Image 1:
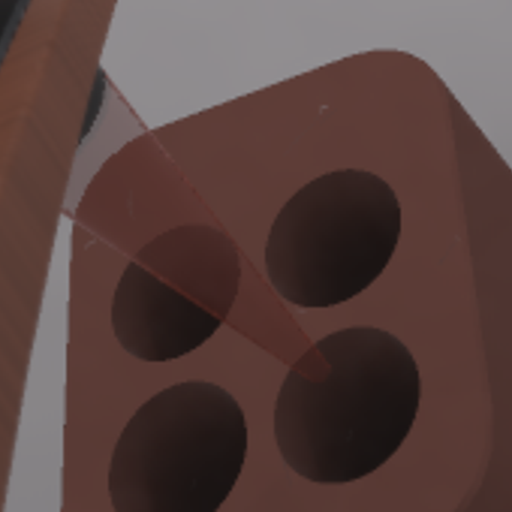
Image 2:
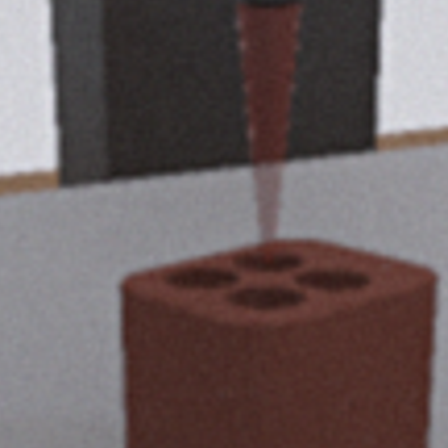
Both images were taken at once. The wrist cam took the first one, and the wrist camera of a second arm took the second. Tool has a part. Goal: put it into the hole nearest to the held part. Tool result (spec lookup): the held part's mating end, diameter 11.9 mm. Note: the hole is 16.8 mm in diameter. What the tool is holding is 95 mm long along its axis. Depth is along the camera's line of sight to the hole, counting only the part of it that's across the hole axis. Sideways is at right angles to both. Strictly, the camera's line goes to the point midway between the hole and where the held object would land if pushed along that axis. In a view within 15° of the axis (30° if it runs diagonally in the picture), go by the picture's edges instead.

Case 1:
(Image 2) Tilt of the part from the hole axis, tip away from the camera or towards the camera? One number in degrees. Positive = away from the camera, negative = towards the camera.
0
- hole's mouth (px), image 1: (345, 403)
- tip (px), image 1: (319, 371)
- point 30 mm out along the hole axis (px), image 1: (202, 266)
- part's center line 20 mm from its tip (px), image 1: (221, 279)
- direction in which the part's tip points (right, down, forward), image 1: [0.45, 0.63, 0.64]
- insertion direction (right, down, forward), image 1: [0.44, 0.63, 0.64]
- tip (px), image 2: (267, 262)
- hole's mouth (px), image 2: (265, 297)
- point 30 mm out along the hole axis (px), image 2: (266, 149)
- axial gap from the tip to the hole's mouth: 0.008 m
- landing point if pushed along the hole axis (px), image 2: (267, 298)
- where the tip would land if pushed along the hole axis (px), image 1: (352, 403)
